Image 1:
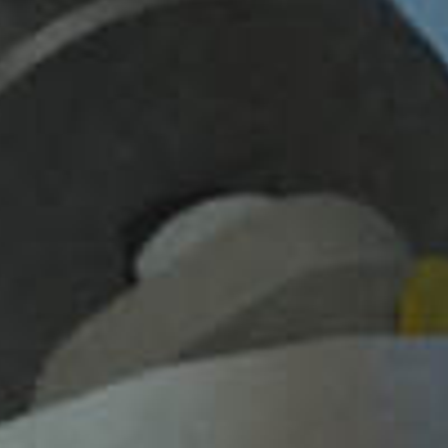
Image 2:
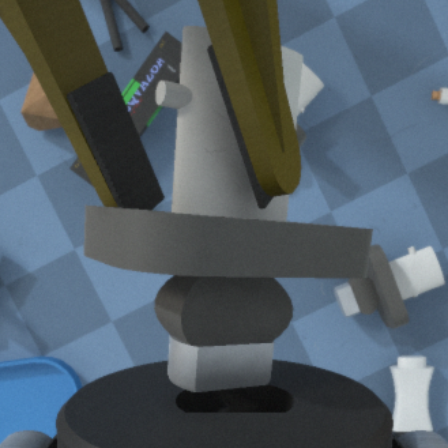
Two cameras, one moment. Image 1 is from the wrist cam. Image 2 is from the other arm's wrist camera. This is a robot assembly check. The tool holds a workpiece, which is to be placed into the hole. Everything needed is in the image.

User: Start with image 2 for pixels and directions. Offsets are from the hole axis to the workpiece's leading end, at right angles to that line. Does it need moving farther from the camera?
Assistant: No.
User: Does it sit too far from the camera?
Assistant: Yes.
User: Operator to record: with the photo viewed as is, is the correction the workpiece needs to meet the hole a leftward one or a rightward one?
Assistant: Rightward
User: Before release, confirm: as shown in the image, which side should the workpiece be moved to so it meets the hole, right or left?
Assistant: Right
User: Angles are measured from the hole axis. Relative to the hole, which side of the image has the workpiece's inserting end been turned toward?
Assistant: Left
